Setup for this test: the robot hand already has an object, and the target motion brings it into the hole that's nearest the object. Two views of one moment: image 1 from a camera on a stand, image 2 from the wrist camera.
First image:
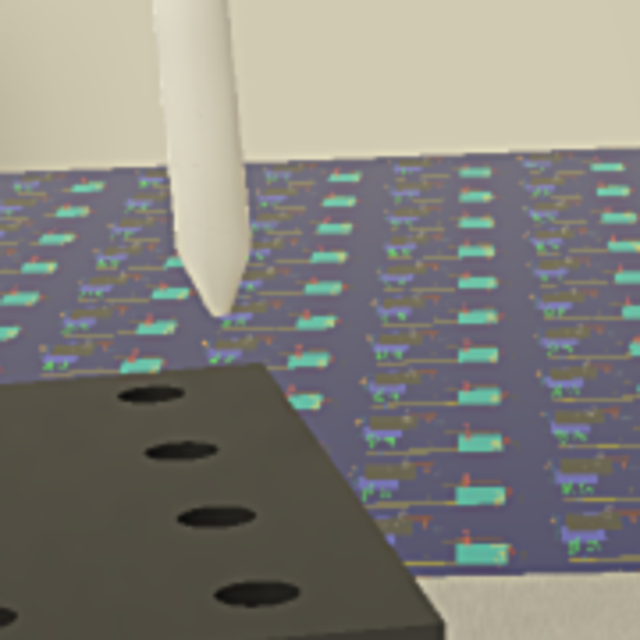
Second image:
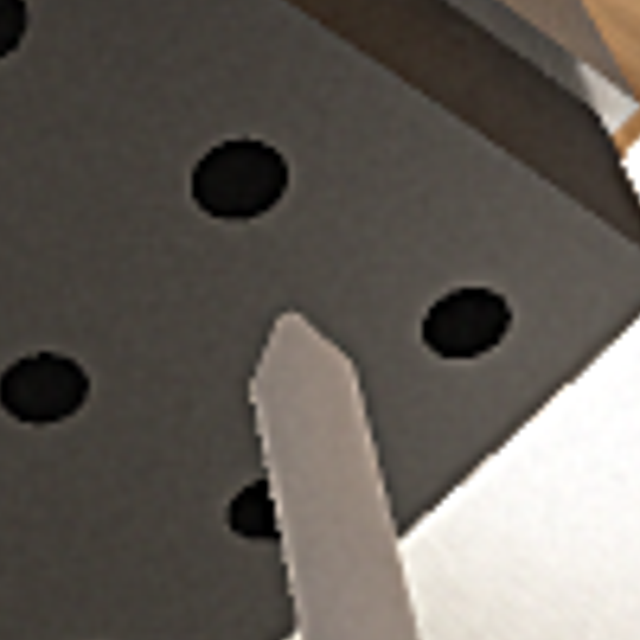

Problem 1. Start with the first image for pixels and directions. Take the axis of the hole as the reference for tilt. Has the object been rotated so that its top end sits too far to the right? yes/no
no

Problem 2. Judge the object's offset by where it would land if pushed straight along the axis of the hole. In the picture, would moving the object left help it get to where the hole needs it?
Yes

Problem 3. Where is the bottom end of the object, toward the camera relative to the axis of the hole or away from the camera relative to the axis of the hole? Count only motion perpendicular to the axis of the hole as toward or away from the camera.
away
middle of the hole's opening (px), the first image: (216, 517)
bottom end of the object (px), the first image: (220, 313)
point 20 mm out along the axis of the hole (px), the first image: (207, 355)
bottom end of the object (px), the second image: (288, 321)
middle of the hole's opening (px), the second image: (239, 180)
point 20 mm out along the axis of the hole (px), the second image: (274, 308)
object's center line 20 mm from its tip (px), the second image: (327, 486)
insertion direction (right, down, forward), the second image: [0.00, -0.67, 0.75]
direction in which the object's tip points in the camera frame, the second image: [0.01, -0.70, 0.71]
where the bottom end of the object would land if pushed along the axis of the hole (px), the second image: (244, 161)
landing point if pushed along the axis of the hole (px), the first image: (231, 513)
